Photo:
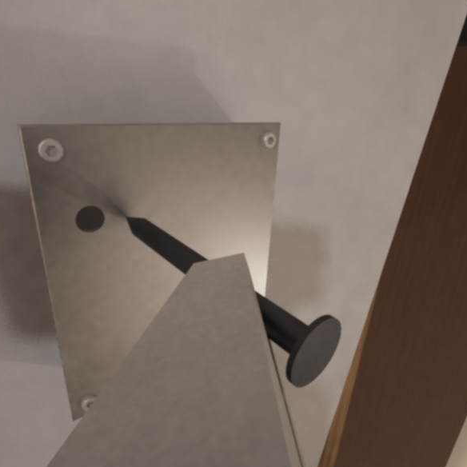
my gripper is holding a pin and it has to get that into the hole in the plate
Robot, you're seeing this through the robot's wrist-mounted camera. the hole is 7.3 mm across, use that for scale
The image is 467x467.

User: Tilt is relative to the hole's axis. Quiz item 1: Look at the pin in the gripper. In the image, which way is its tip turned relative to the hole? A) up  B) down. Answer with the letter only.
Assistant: A

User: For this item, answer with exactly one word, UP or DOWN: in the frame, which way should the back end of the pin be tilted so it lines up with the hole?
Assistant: UP

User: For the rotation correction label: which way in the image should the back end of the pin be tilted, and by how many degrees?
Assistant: Left, 5°

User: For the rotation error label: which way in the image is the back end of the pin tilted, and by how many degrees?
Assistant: Right, 5°

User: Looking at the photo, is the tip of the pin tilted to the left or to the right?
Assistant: To the left.

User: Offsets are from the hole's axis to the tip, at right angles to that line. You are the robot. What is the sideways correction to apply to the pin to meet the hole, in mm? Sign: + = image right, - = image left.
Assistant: -10 mm
